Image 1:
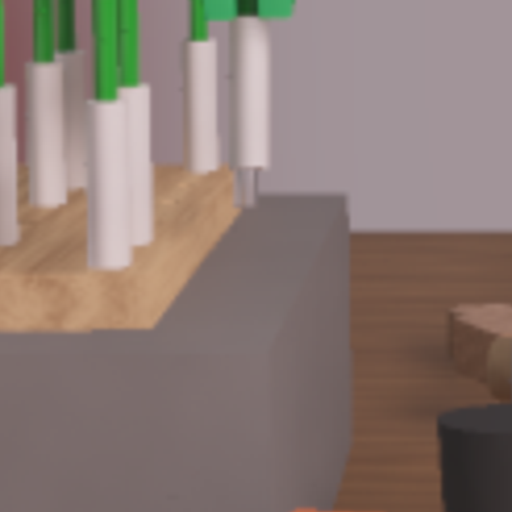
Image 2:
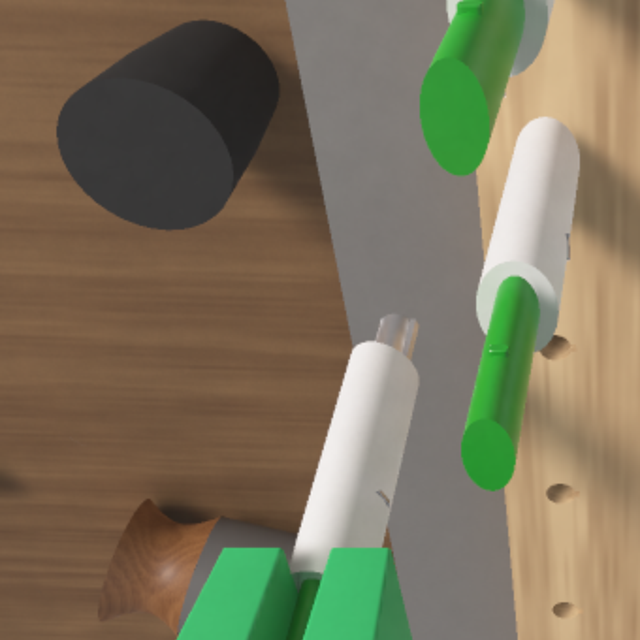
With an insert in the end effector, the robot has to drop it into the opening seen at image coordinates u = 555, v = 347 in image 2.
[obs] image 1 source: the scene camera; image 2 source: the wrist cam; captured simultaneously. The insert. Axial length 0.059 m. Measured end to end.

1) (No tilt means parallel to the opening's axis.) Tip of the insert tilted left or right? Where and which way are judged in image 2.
Left
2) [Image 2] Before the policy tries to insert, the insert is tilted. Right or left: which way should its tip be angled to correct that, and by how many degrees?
Right, 3 degrees
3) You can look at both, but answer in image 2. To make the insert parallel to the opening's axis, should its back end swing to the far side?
No
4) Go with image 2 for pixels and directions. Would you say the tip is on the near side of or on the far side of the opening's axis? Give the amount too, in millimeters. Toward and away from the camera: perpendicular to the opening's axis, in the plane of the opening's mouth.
Near side, 0.7 mm
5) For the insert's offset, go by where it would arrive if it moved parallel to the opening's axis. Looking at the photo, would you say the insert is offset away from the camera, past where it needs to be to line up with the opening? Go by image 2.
No
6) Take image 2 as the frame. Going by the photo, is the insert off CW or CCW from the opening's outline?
It's off 14° CCW.
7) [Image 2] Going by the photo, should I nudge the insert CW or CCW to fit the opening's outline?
Nudge it 14° CW.
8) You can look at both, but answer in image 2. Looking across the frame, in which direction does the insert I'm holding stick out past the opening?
To the left.
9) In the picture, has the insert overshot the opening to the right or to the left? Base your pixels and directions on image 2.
It has overshot to the left.
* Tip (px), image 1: (248, 207)
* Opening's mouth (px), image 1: (151, 221)
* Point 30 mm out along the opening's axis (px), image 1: (148, 77)
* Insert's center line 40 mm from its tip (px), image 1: (248, 15)
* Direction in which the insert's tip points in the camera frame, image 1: [0.00, 0.99, -0.11]
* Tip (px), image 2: (397, 324)
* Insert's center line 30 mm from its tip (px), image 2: (346, 522)
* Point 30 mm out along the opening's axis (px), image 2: (532, 510)
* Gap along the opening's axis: 3.5 mm
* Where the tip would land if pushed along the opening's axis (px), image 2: (402, 308)
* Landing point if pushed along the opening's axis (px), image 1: (248, 224)
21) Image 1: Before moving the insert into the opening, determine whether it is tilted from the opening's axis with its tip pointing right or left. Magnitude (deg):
Left, 1°
